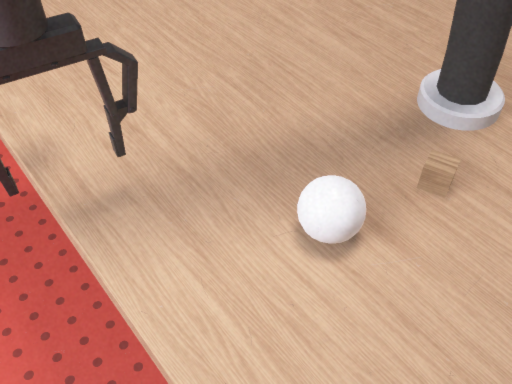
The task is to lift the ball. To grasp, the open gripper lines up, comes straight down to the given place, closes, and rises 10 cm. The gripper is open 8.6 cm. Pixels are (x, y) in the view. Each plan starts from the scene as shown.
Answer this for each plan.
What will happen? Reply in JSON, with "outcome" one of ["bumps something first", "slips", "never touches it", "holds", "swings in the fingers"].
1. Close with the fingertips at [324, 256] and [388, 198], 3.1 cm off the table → {"outcome": "slips"}
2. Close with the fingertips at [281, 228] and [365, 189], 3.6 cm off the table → {"outcome": "holds"}
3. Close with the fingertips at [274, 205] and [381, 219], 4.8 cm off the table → {"outcome": "slips"}
